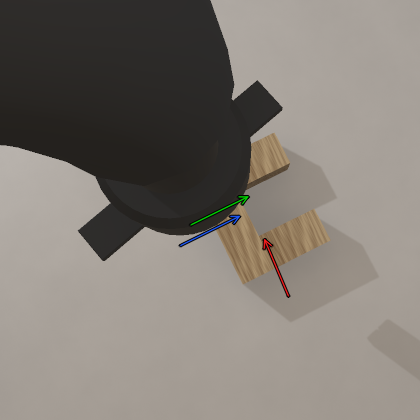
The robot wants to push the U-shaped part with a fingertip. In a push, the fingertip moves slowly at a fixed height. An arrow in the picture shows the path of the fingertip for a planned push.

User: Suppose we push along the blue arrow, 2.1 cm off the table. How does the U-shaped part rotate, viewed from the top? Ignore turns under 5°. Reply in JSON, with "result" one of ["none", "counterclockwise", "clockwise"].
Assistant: {"result": "none"}
